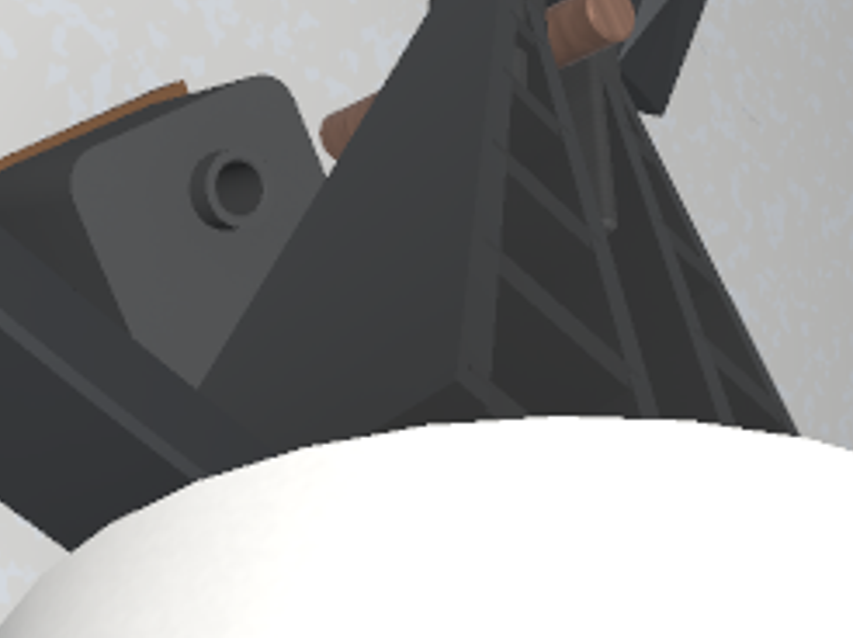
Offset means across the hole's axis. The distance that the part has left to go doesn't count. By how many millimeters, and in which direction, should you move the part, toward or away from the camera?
9.2 mm toward the camera

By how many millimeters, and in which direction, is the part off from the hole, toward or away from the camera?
9.2 mm away from the camera

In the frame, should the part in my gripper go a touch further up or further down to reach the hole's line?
down

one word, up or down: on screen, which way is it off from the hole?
up

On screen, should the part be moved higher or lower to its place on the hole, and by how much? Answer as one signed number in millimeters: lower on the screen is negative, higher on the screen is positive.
-3.6 mm

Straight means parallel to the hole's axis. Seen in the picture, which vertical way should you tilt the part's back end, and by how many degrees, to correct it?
Down, 7.3°
